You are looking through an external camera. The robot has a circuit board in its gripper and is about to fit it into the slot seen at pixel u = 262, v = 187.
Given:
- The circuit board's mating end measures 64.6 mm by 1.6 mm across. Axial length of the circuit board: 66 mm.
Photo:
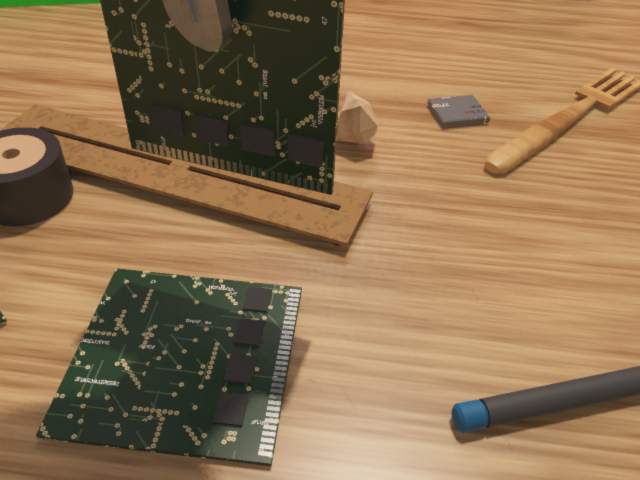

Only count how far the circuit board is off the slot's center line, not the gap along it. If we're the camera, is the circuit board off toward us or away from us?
toward us

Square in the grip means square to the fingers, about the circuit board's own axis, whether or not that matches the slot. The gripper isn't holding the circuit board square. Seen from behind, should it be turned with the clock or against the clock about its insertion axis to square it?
It should be turned with the clock.

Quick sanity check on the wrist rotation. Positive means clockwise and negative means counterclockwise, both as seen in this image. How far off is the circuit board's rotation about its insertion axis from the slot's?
-2.5°

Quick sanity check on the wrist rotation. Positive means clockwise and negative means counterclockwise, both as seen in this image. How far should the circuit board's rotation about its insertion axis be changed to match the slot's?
2.5°

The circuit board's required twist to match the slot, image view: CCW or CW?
CW

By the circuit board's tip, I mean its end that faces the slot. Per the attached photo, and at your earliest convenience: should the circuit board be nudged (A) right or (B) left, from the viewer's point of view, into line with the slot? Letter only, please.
A
